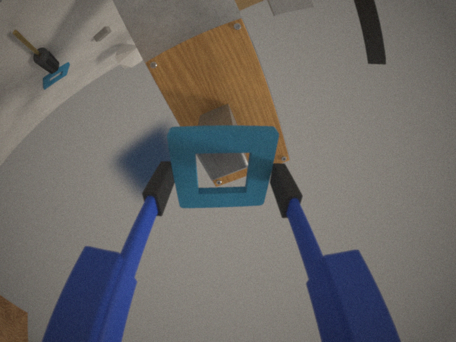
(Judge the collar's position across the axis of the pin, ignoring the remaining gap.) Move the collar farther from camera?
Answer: No

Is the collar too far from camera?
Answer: Yes

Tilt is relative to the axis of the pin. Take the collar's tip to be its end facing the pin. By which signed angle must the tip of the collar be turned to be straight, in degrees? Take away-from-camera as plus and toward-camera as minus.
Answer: +4°

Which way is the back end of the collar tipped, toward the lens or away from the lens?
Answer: Away from the lens

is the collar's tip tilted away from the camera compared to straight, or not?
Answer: no

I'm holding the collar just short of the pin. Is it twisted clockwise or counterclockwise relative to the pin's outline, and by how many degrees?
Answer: Clockwise, 24 degrees.
